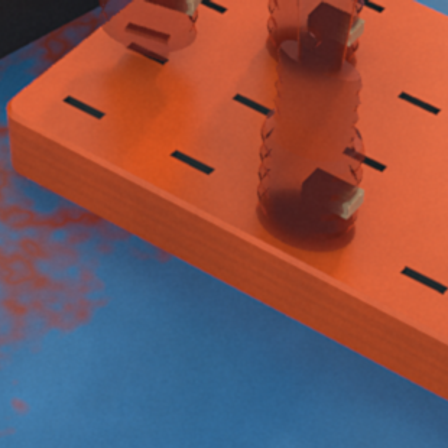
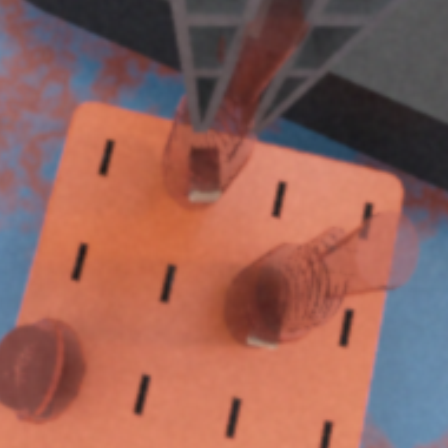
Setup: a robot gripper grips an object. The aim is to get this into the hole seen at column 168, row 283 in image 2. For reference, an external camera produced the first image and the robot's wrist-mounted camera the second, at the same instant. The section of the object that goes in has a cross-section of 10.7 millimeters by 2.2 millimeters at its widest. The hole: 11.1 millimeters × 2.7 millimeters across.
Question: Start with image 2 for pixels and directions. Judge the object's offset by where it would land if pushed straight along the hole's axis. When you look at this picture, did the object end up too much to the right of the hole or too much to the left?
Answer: right
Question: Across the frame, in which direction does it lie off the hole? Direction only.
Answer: right
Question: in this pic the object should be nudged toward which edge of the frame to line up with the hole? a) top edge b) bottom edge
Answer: b
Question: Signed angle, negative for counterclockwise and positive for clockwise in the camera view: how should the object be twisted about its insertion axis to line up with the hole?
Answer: 14°
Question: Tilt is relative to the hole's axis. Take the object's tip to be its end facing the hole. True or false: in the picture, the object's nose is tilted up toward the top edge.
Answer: True
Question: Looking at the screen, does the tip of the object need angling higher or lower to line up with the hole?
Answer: Lower
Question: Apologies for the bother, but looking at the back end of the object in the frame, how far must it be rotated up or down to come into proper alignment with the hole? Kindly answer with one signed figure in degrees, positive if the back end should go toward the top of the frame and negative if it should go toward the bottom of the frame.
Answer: +2°
